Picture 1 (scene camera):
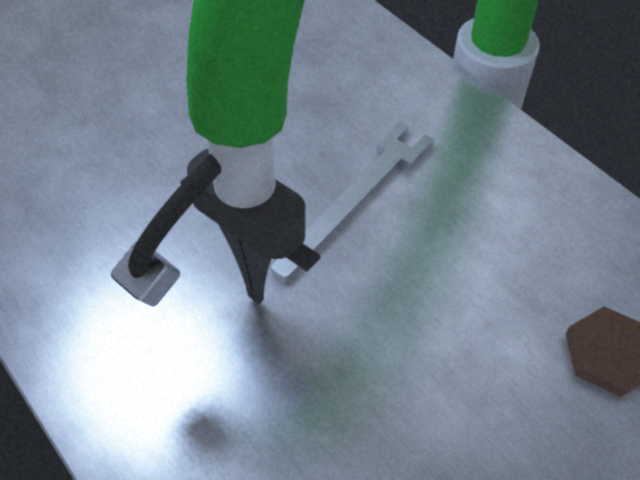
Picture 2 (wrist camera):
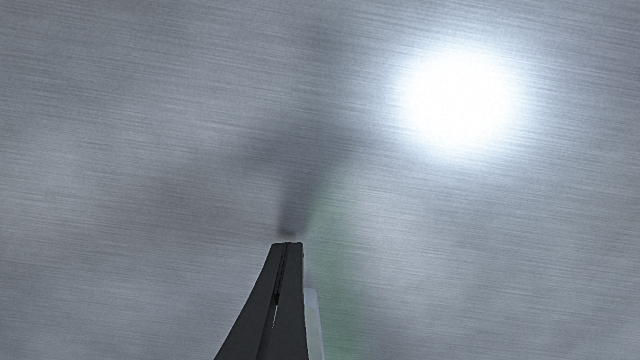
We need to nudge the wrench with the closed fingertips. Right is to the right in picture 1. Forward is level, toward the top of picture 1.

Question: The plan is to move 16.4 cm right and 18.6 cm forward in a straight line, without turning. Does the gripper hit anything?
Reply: Yes.
